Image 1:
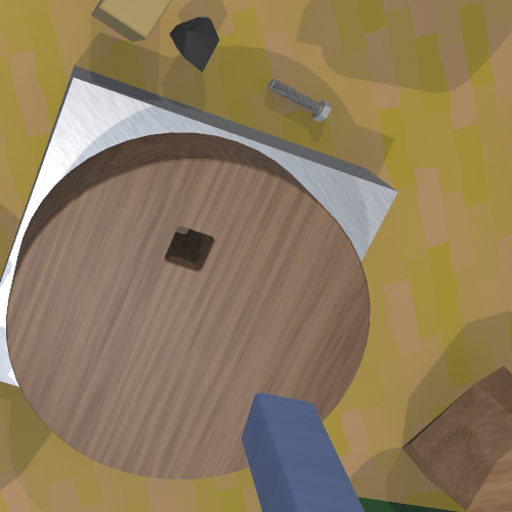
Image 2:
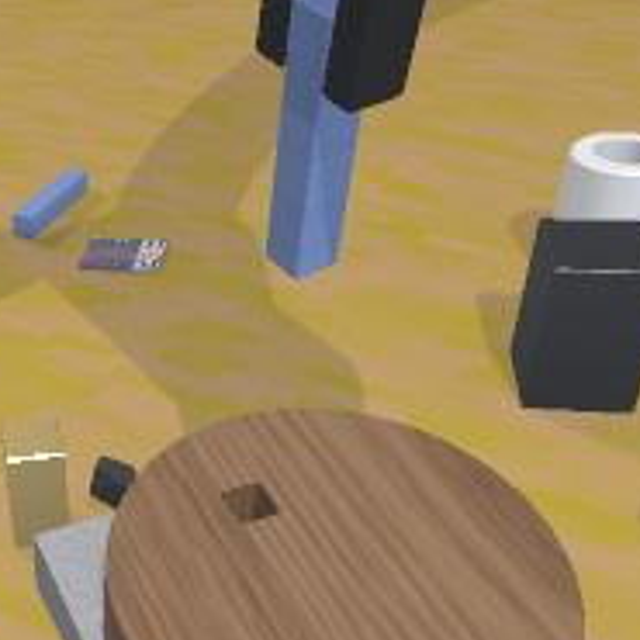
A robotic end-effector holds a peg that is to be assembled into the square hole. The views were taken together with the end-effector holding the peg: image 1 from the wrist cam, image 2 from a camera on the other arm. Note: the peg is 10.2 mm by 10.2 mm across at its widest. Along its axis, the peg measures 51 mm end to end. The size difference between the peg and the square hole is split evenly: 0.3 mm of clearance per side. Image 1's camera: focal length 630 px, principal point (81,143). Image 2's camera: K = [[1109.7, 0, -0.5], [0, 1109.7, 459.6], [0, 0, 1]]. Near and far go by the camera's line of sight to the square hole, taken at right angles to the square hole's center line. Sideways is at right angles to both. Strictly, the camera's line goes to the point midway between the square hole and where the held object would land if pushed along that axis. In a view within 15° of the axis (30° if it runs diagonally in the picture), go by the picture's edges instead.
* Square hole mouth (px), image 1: (189,249)
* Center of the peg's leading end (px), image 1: (277,422)
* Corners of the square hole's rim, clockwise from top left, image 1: (178,225), (215,238), (200,272), (163,260)
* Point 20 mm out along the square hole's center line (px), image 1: (203,285)
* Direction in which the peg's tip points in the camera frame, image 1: [0.04, -0.26, 0.97]
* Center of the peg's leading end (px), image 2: (300,257)
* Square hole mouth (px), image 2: (249,501)
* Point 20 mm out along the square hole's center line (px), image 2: (260,443)
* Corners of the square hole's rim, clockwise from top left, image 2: (218,491), (259,479), (281,512), (239,524)
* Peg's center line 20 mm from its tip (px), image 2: (313,168)
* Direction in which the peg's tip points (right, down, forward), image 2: [0.09, 0.67, 0.73]
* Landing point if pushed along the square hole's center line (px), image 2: (256,492)
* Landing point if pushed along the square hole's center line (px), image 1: (202,246)
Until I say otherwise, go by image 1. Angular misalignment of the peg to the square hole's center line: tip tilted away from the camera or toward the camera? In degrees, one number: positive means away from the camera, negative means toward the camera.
2
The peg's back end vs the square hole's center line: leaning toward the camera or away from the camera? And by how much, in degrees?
Toward, 2 degrees
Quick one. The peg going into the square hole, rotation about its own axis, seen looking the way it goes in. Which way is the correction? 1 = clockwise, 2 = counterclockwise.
1
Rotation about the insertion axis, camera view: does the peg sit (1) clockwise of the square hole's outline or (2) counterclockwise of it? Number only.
2
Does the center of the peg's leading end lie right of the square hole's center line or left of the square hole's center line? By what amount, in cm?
Right, 0.35 cm
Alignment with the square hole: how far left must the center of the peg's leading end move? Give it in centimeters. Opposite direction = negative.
0.35
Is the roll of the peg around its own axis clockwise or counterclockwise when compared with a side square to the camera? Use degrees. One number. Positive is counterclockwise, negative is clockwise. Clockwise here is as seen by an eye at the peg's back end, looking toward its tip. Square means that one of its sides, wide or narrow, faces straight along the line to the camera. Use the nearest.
-33
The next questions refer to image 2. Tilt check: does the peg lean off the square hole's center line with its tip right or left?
Right
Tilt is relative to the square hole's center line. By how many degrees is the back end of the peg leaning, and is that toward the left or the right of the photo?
2°, toward the left.
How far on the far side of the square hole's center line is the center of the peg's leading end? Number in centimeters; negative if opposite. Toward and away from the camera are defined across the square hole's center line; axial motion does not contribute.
0.33
